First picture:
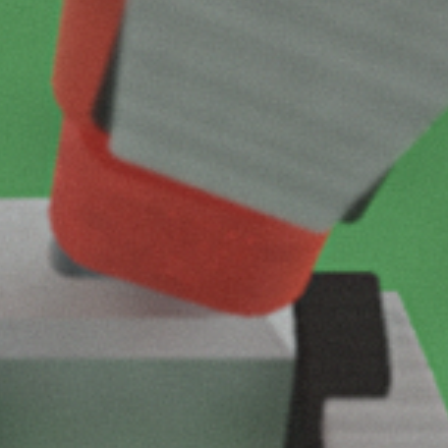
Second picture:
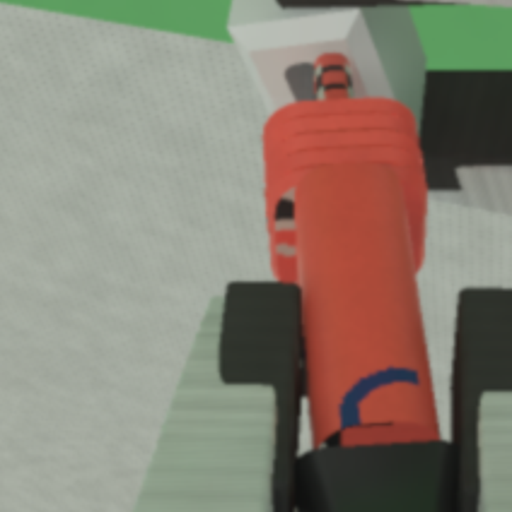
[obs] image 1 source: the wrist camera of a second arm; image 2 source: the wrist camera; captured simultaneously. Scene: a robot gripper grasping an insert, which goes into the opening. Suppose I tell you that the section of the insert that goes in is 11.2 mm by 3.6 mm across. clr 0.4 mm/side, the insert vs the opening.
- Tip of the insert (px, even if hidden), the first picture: [170, 269]
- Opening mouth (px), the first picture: [136, 253]
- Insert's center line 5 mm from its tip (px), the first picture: [181, 233]
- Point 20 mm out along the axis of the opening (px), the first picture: [141, 31]
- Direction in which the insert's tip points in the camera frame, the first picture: [-0.11, 0.38, 0.92]
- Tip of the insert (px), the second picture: [331, 94]
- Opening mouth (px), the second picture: [317, 102]
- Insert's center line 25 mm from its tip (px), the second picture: [352, 268]
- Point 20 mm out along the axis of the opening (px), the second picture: [294, 258]
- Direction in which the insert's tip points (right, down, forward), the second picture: [-0.08, -0.78, 0.62]
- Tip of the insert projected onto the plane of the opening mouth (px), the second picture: [333, 86]
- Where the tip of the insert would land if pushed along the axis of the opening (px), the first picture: [169, 280]

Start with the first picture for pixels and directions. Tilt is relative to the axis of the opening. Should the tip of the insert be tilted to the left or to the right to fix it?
The tip should be tilted to the right.

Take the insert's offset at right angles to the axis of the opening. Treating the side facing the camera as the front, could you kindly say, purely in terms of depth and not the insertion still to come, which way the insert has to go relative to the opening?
Toward the back

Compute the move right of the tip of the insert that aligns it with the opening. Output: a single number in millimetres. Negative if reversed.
-2

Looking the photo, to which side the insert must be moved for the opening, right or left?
Left

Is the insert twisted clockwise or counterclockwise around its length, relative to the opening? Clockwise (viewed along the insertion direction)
Clockwise

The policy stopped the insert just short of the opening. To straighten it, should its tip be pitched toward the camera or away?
Its tip should be pitched toward the camera.

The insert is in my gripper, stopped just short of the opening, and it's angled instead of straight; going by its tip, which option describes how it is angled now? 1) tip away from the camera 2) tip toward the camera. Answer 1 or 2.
1

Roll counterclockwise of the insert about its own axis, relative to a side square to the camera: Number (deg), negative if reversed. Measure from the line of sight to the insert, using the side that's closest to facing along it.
-1

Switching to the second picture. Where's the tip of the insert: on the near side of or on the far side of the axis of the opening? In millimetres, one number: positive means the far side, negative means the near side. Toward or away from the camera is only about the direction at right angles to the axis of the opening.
-3
